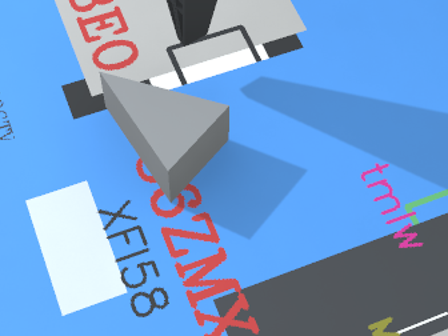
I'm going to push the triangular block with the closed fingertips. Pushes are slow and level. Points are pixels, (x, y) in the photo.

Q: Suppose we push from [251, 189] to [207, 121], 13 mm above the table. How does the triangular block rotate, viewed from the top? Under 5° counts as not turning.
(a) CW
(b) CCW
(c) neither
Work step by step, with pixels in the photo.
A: In the photo, it goes mostly up.
The center of mass is at [166, 132].
The push's line passes right of the center of mass.
Pushing up, right of the center of mass, turns it counterclockwise.
Answer: b
